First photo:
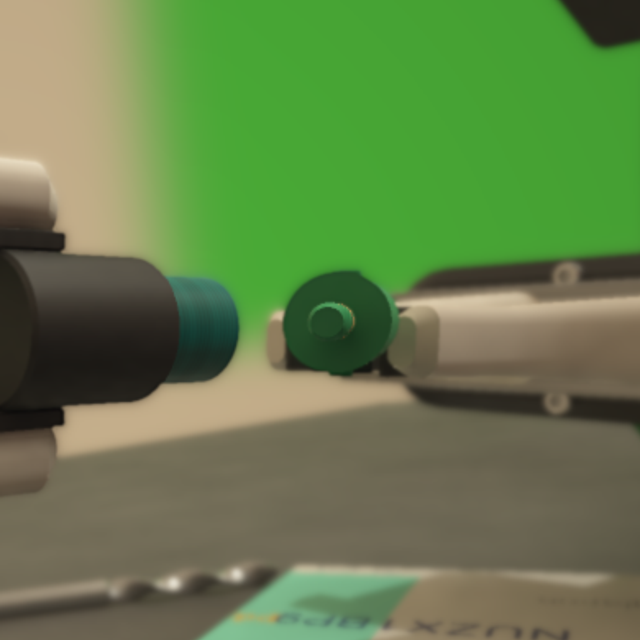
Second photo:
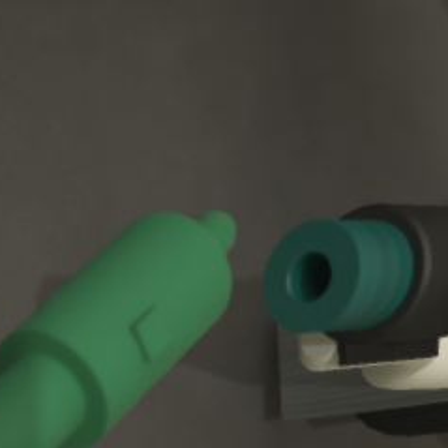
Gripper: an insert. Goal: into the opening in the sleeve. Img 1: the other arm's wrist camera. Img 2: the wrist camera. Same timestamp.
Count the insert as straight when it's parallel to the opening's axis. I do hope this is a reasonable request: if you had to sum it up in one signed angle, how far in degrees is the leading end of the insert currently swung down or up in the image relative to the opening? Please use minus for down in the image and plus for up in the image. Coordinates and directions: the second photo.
+28°
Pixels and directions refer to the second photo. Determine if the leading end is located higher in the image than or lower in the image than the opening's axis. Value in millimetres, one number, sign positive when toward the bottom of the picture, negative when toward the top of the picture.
-4.2
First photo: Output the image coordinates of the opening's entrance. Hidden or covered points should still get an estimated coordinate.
(198, 330)
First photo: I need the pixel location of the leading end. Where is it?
(327, 322)
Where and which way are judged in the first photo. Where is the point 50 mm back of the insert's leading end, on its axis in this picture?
(366, 321)
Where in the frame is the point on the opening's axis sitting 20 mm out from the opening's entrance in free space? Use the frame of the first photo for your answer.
(330, 330)
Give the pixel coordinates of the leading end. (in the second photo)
(219, 228)
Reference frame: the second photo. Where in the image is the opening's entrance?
(309, 277)
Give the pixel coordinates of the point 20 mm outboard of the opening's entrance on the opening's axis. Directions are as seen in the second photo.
(166, 281)
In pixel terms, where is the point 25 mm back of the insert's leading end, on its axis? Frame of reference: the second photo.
(50, 391)
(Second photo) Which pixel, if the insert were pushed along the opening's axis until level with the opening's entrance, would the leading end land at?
(314, 229)
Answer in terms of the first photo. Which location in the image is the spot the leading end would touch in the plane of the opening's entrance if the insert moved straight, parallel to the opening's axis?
(232, 321)
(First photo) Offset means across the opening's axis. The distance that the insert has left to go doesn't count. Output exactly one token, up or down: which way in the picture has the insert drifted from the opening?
up
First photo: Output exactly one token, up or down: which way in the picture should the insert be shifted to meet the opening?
down
